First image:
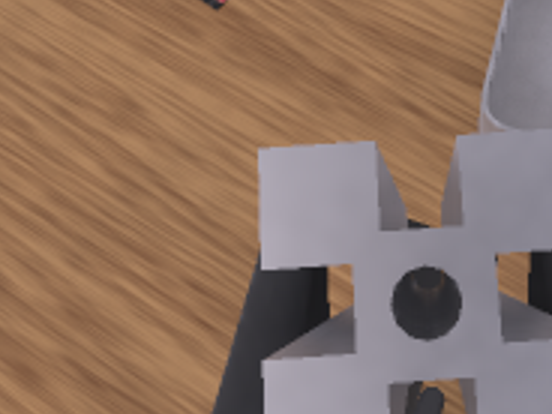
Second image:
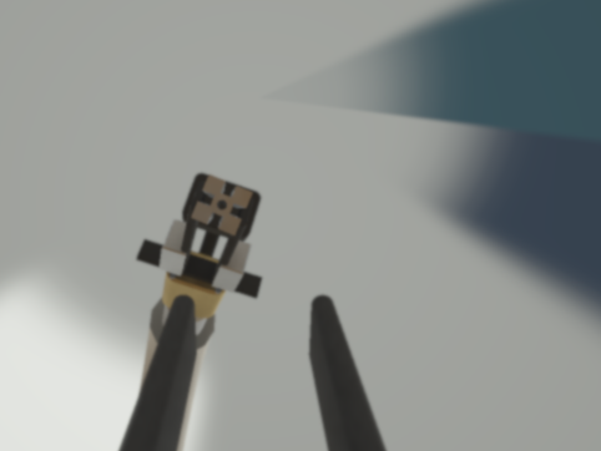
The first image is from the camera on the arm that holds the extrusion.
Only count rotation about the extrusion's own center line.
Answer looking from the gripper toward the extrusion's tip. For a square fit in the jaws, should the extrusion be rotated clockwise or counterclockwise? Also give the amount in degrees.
4° clockwise

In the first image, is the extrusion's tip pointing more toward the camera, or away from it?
away

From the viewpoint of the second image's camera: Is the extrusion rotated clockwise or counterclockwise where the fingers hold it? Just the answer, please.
clockwise
